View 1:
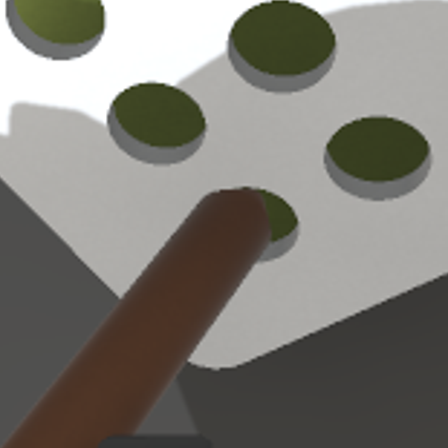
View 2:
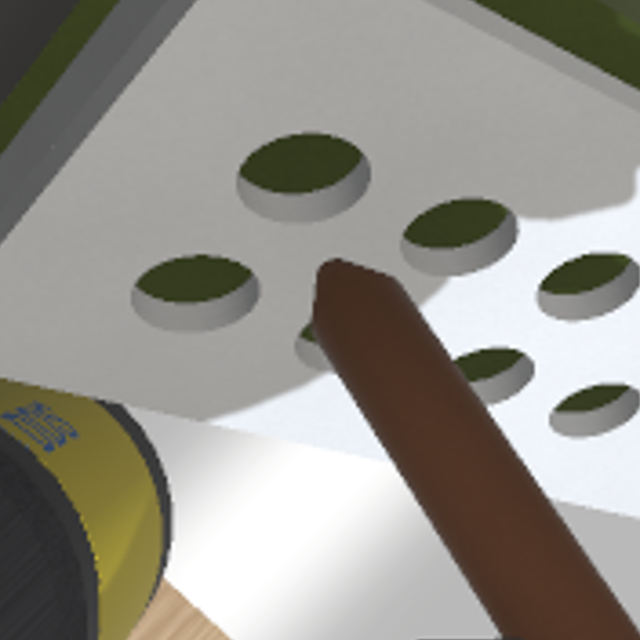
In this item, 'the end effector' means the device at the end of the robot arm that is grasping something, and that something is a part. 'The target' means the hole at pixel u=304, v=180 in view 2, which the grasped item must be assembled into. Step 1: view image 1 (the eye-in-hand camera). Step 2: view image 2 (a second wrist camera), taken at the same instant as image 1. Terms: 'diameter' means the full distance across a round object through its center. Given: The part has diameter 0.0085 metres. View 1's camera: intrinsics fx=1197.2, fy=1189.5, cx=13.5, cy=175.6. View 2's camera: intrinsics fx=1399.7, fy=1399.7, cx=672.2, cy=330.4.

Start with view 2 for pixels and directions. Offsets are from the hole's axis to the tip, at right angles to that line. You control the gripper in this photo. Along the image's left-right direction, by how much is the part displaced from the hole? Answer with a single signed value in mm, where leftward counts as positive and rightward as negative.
-0.7 mm

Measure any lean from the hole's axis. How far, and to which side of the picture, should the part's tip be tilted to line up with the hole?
17° to the right

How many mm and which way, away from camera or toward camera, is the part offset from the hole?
7.1 mm away from the camera.
